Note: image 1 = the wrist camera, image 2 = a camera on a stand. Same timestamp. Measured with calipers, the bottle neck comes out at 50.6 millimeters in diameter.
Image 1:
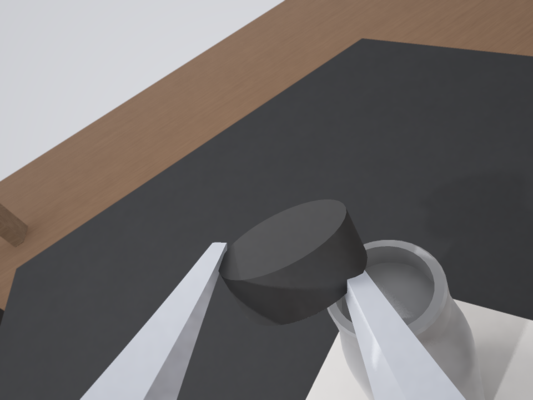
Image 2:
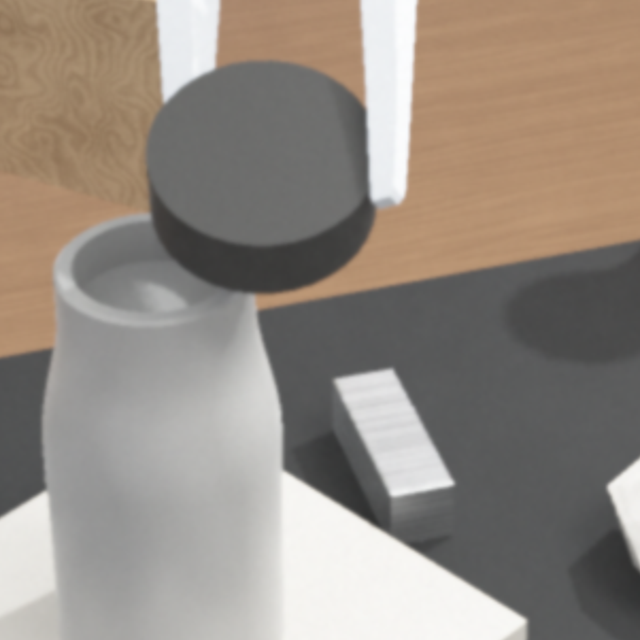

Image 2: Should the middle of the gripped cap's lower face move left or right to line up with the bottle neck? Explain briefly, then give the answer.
Lower end at [263, 201], bottle neck at [153, 265]
Gap along the axis ≈ 20.5 mm
Pushed straight on, it lands at [264, 270]
Its miss has a component of 111.2 px right
Scale that way ≈ 4.01 px/mm
Offset = 111.2 / 4.01 = 27.7 mm
Answer: left
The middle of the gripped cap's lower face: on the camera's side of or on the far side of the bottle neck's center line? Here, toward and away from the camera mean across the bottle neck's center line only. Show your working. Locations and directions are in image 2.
Image 2: lower end at [263, 201], bottle neck at [153, 265]
Image 1: lower end at [302, 277], bottle neck at [381, 284]
Let g be the gap along the axis, d the offset away from image 2's camera, and s the offset to the right in image 2
s ≈ 27.7 mm
In image 2 it looks 14.2 mm out along the axis: 0.83 g + 0.56 d - 0.01 s = 14.2
In image 1 it looks 12.5 mm out along the axis: 0.58 g - 0.81 d - 0.1 s = 12.5
Solving: g = 20.3 mm, d = -4.3 mm
Answer: camera's side
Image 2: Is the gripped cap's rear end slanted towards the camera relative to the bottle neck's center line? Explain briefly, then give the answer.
If it were straight, the gripped cap would be seen about 58° from end-on
It's seen about 36° from end-on
Its rear end leans 58 - 36 = 22° towards the camera, so its lower end points away from the camera
Answer: yes
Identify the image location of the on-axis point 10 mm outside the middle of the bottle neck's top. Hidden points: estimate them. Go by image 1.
[375, 270]
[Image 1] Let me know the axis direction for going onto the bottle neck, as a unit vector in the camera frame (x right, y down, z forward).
[0.42, 0.70, 0.57]
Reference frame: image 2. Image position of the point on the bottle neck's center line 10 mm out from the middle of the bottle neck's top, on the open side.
[151, 231]
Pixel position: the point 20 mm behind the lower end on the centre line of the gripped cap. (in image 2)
[262, 151]
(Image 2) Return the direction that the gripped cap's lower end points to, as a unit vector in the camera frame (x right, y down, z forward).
[0.05, 0.59, 0.81]
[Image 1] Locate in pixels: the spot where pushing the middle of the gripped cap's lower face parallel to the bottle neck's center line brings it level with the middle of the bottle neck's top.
[318, 303]
